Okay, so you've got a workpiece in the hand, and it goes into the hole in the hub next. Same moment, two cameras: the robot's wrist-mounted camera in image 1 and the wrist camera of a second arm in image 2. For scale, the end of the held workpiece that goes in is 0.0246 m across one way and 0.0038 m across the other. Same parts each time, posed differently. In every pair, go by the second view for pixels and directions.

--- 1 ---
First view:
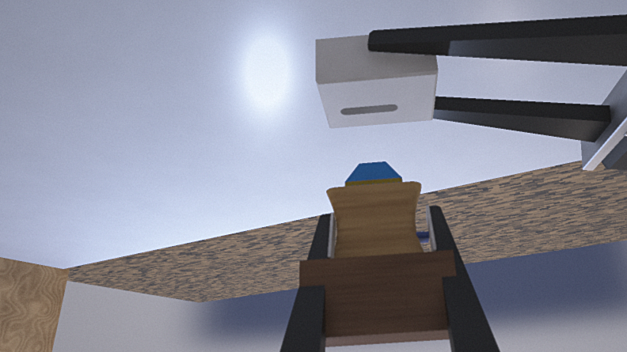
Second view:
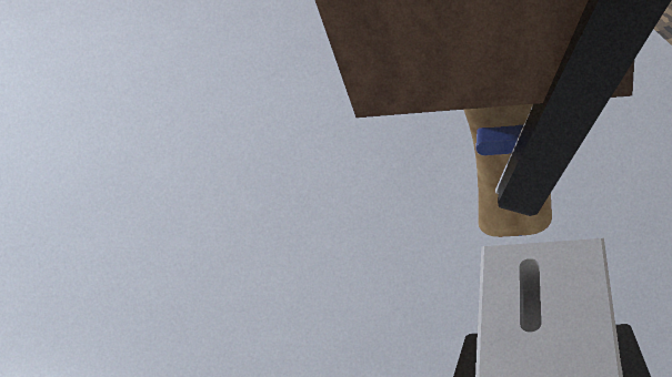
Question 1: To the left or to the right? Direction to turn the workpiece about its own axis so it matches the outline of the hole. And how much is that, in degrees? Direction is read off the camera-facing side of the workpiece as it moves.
0°

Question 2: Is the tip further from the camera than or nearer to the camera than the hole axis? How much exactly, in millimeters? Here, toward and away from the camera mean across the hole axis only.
0.0 mm
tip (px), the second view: x=520, y=218
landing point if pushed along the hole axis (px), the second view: x=530, y=293

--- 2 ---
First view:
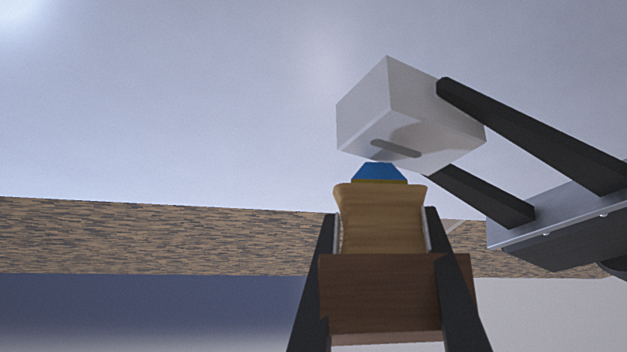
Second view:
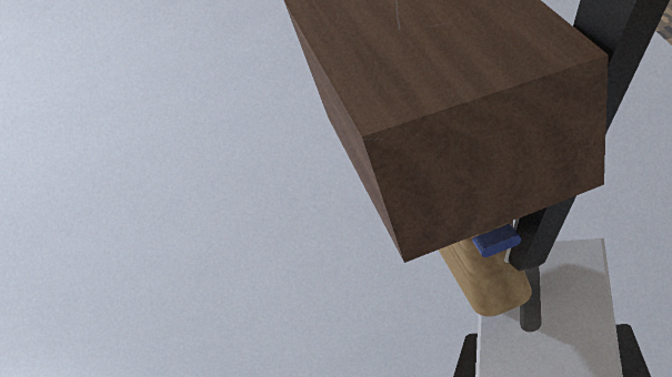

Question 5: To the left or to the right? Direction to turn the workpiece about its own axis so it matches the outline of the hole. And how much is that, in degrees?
26° left

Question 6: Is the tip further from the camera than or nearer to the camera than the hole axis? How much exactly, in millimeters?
2.3 mm further
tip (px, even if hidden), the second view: x=483, y=292
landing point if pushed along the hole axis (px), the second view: x=484, y=294

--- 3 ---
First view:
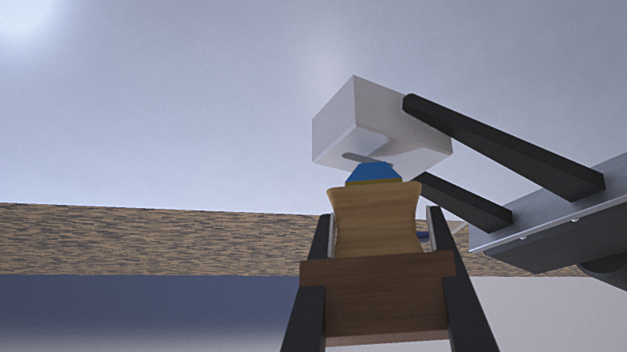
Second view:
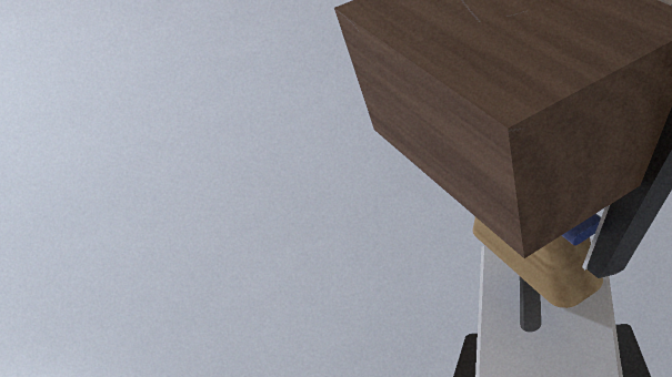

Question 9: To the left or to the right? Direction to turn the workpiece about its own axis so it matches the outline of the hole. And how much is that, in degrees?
38° left

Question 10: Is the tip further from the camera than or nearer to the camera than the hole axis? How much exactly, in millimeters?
0.3 mm nearer
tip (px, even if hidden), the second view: x=538, y=288
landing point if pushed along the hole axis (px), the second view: x=539, y=293

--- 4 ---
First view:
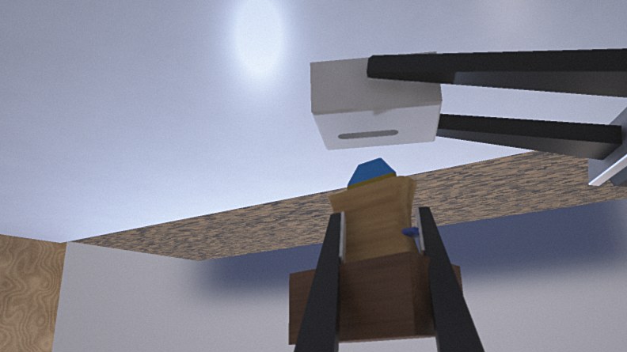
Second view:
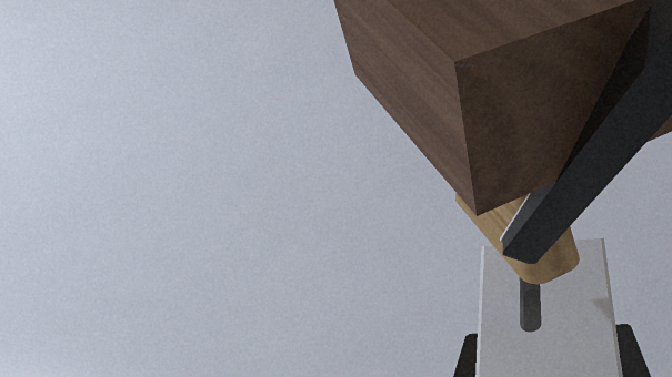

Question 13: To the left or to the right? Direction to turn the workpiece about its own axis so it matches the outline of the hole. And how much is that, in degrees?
31° left

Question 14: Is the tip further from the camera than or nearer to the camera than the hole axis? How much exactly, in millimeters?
0.3 mm further
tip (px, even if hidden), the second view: x=517, y=264
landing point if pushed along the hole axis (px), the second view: x=521, y=293
